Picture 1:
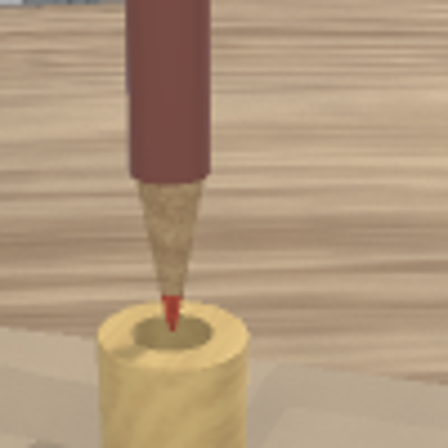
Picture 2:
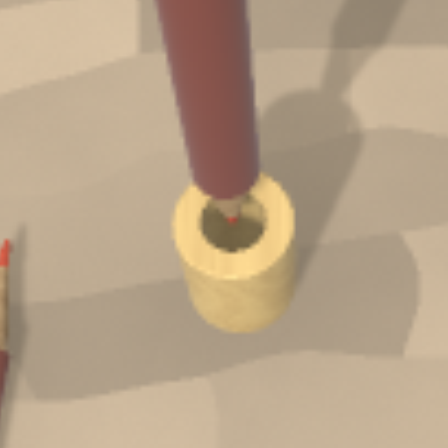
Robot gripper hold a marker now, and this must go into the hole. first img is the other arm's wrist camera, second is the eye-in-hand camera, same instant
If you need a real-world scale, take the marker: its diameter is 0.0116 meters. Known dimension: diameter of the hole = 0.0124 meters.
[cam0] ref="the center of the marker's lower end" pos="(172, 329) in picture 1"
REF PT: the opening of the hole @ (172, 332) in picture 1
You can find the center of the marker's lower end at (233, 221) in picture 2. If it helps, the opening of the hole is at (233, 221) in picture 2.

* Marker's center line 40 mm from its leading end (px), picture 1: (168, 68)
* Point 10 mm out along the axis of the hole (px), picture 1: (171, 271)
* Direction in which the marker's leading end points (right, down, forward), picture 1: [0.01, 0.86, 0.50]
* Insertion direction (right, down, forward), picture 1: [0.01, 0.86, 0.50]
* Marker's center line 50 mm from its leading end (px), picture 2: (216, 103)
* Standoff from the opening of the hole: 0.5 mm
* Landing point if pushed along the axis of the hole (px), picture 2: (233, 221)
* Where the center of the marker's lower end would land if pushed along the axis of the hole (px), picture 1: (172, 331)
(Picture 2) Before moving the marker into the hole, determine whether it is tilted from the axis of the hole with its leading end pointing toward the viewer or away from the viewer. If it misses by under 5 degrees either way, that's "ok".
ok
